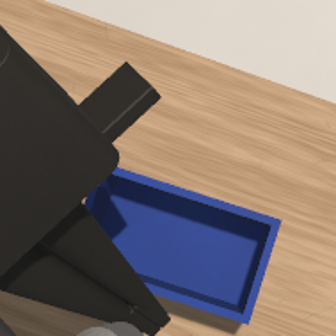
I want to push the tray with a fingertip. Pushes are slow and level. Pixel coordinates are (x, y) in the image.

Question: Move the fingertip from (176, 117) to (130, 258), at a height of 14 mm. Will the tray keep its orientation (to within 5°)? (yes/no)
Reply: no
